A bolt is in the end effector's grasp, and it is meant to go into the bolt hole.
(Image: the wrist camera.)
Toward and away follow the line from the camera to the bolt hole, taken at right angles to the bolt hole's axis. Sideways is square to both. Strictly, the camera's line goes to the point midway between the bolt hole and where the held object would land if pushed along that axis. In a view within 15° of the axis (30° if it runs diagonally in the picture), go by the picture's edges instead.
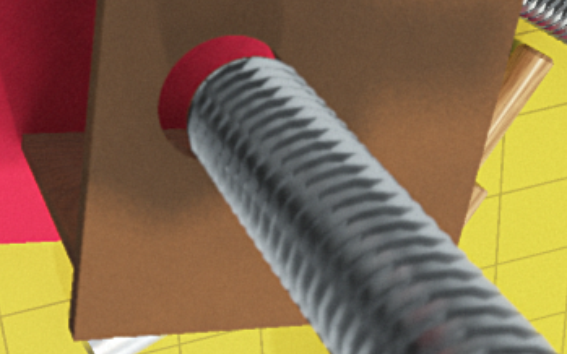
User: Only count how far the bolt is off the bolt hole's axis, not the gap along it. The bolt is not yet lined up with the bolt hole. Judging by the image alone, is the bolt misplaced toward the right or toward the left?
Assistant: Toward the right

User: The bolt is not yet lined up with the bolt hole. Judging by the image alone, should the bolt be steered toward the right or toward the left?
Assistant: Toward the left

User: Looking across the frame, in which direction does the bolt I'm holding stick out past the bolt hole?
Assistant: To the right.

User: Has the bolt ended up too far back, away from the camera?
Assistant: Yes

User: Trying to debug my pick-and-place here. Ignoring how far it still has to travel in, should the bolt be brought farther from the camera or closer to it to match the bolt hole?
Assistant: Closer

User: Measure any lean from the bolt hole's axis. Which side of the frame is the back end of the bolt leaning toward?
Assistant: Left
